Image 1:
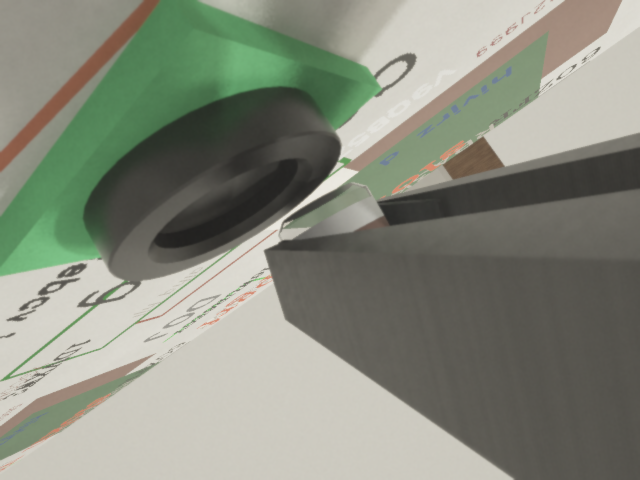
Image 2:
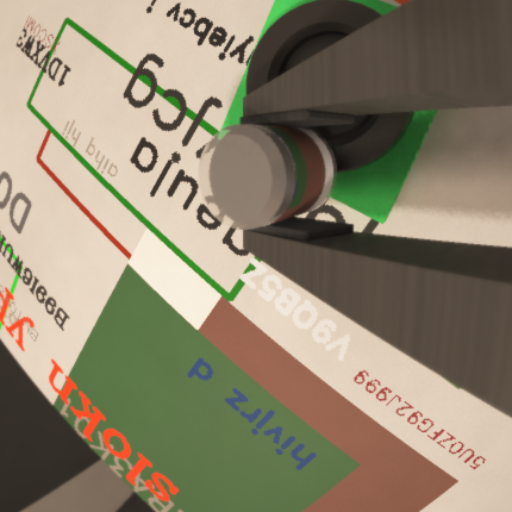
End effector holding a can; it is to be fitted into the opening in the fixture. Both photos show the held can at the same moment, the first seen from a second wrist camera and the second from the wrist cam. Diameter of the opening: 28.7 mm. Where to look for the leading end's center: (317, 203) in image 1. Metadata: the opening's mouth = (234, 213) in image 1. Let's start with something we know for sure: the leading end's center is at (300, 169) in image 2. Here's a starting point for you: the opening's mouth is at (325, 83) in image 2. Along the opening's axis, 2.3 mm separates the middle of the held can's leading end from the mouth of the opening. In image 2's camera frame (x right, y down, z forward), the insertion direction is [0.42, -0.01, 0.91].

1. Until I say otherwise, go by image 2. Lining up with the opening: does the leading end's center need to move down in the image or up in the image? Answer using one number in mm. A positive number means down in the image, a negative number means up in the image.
-22.7
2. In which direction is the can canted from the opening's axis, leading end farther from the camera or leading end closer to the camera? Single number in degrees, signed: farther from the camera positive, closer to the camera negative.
-6.8
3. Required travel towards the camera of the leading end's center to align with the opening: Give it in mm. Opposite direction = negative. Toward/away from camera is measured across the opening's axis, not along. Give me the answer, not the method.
1.5
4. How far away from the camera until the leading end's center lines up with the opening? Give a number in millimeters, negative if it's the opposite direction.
-1.5
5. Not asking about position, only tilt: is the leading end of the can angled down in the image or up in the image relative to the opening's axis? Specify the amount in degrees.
3.1° up
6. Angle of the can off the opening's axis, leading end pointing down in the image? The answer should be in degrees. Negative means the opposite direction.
-3.1
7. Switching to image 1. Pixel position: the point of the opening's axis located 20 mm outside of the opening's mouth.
(292, 310)
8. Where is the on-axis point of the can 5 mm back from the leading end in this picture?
(329, 223)
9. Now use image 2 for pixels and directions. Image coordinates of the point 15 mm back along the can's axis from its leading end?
(271, 173)
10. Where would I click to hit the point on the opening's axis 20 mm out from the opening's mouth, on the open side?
(299, 70)
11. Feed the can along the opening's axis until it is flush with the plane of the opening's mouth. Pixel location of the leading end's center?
(303, 169)
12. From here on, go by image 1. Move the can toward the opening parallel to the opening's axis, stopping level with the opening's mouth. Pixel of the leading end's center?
(312, 194)
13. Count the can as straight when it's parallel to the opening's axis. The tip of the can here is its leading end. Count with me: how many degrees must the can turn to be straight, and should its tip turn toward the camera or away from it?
7.0 degrees, away from the camera.
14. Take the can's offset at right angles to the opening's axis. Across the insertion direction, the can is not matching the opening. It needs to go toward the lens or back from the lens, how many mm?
Toward the lens, 17.3 mm.
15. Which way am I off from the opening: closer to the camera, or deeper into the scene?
Deeper into the scene.
